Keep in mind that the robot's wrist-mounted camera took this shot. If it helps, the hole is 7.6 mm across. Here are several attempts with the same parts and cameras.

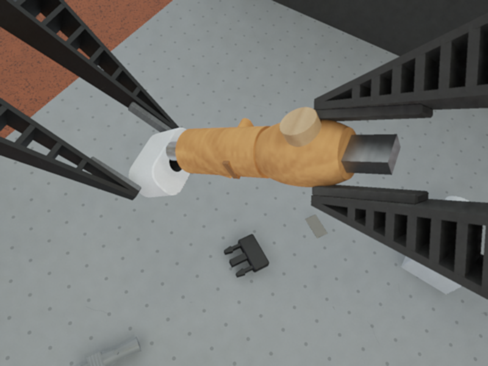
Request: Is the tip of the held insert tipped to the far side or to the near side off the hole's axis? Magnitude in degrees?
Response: near side, 1°
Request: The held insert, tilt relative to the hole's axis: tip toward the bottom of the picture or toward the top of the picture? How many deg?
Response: up, 8°
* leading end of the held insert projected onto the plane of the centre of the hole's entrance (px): (162, 152)

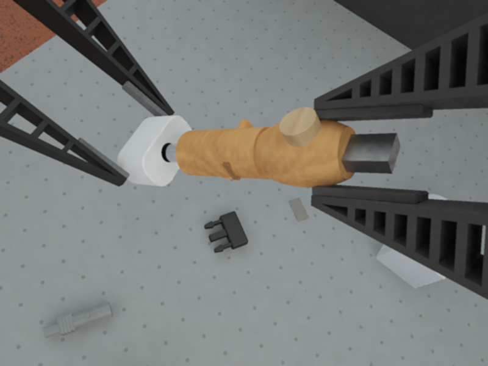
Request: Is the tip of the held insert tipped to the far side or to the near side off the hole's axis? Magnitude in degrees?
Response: 0°
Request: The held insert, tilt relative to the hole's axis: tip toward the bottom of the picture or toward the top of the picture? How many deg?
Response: down, 1°
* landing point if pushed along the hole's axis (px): (168, 152)
